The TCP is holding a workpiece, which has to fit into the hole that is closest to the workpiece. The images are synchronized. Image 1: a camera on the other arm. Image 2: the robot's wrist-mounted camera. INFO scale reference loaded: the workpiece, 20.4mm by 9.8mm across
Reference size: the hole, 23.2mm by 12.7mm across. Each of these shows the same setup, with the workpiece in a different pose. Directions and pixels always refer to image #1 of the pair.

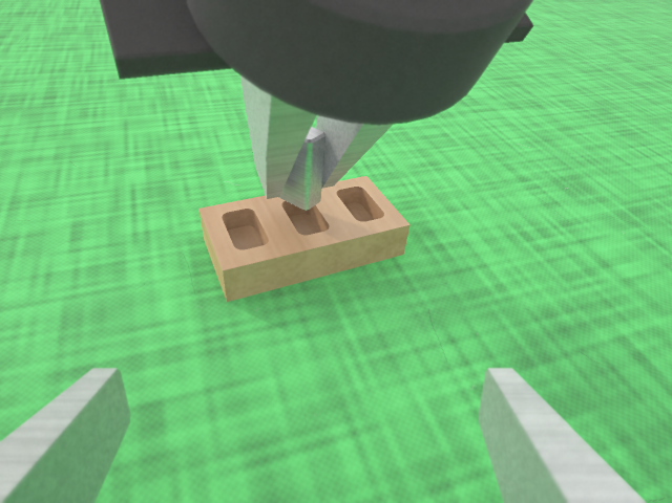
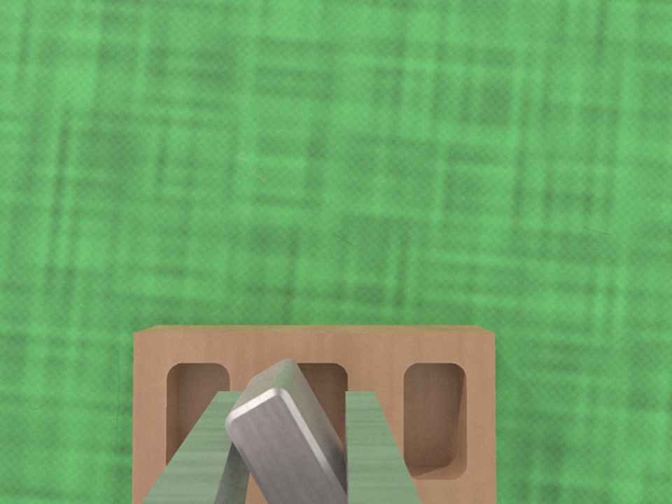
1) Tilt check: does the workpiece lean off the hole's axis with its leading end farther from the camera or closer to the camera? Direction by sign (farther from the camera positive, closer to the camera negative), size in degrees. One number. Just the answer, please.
-1.3
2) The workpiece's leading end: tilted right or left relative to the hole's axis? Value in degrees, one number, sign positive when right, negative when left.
-1.4
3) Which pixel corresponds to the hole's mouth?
(304, 215)
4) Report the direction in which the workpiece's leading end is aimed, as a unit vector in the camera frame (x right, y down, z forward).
[-0.09, 0.76, 0.64]
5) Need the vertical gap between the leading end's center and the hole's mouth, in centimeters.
0.7 cm

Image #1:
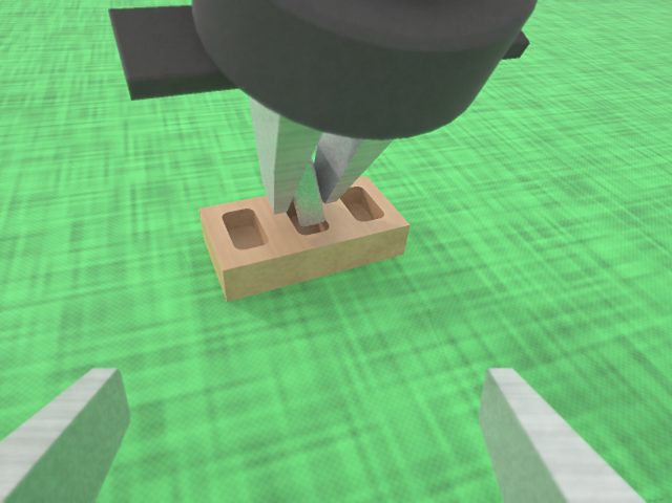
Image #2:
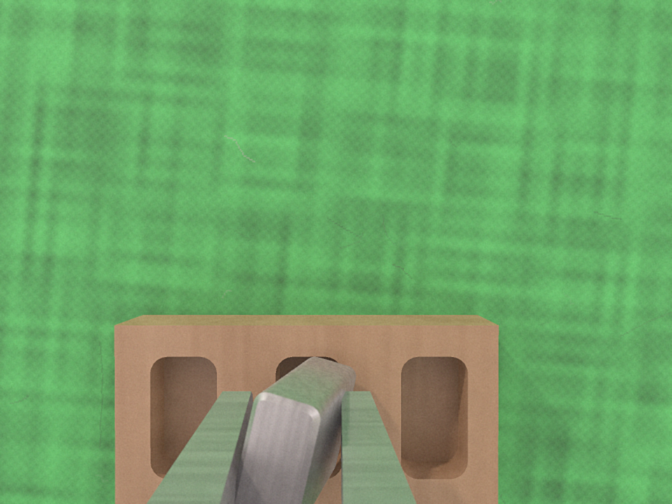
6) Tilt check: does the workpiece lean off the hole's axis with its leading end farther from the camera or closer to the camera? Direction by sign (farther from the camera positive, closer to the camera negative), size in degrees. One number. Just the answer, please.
+4.4
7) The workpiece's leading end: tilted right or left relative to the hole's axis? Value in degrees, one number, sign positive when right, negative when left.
+11.9
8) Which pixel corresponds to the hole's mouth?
(304, 215)
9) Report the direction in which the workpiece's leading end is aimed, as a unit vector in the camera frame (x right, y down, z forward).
[0.14, 0.69, 0.71]
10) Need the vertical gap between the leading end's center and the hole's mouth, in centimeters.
0.1 cm

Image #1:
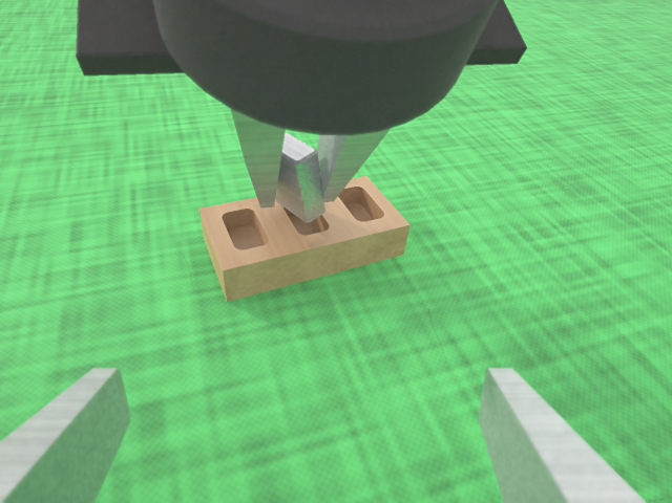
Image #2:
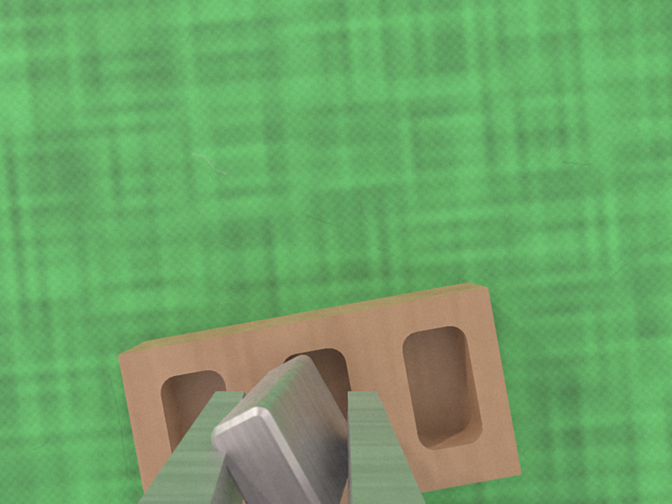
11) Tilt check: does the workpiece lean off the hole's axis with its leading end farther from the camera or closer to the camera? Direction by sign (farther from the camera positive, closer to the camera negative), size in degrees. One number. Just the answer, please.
+6.3
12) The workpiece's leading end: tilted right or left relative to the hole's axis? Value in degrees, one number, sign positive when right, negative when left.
+8.7
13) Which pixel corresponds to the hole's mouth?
(304, 215)
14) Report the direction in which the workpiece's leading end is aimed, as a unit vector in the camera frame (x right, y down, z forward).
[0.09, 0.67, 0.74]
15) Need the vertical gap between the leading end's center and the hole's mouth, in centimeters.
0.3 cm

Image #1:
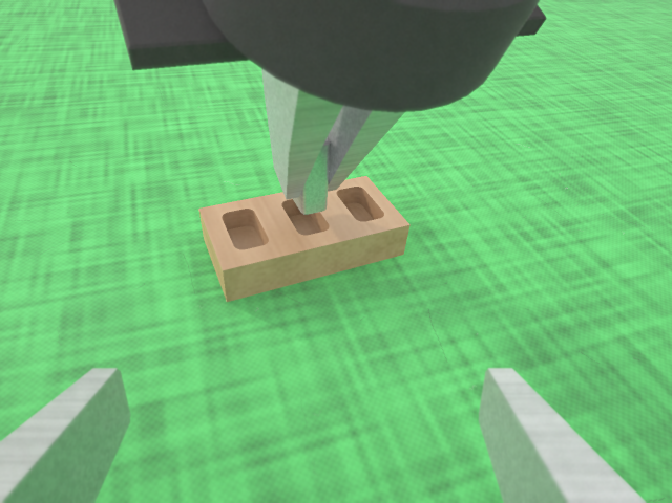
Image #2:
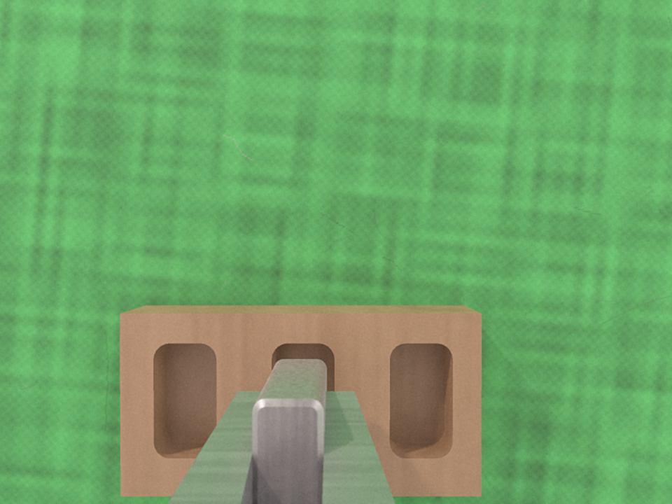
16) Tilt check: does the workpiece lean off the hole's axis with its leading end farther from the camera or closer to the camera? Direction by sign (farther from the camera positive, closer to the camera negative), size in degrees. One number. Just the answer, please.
0.0
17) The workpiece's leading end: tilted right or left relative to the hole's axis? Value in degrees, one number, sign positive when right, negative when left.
0.0
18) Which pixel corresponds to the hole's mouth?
(304, 215)
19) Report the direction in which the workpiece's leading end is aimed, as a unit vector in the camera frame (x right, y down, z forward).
[-0.06, 0.75, 0.66]
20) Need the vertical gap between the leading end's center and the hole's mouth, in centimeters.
0.8 cm
